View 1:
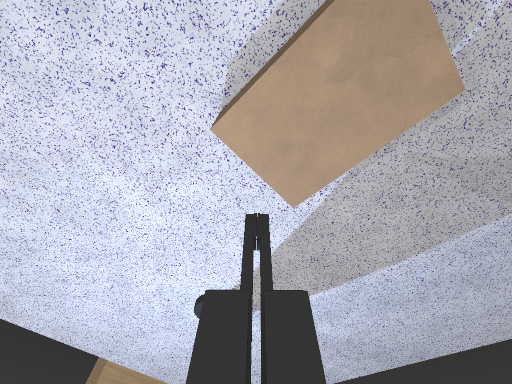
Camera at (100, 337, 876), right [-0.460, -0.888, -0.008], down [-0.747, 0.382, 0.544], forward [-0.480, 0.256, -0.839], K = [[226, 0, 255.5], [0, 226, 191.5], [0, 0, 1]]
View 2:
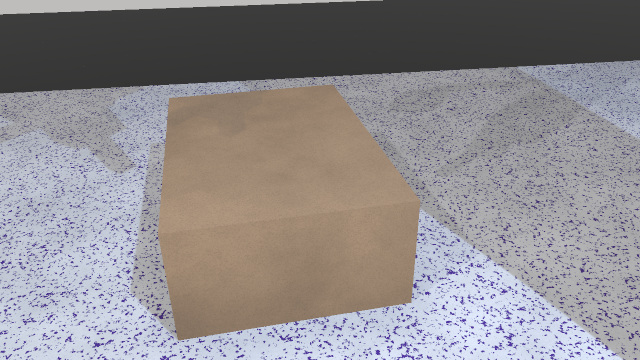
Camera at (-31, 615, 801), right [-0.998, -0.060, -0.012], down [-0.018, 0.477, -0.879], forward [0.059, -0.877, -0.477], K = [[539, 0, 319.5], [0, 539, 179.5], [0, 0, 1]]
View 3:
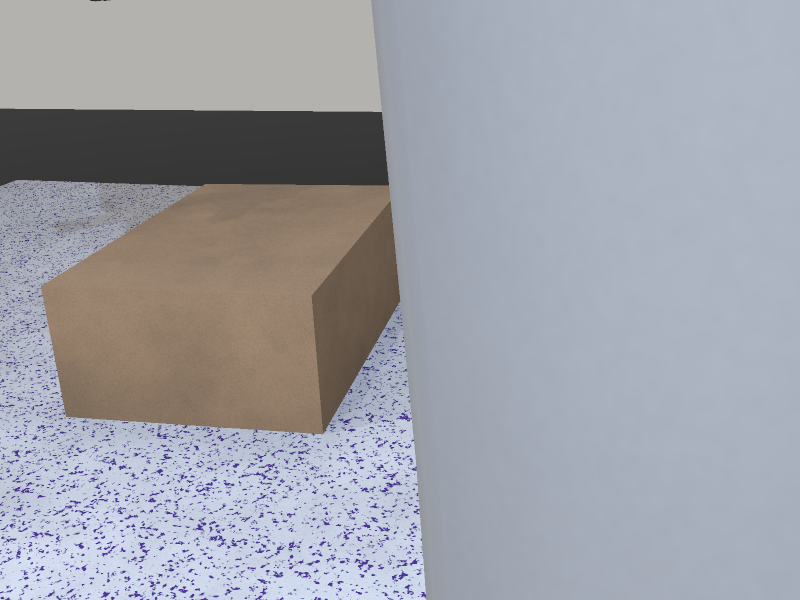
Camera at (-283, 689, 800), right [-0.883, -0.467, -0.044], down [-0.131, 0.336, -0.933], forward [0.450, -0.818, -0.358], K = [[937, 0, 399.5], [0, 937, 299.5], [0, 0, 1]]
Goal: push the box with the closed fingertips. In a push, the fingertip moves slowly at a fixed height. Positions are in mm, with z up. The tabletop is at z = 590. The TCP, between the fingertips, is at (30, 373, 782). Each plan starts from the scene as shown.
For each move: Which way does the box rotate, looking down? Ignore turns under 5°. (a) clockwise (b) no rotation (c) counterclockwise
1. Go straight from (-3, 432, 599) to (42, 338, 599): a
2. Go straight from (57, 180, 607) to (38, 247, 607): b
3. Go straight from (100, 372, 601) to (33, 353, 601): c
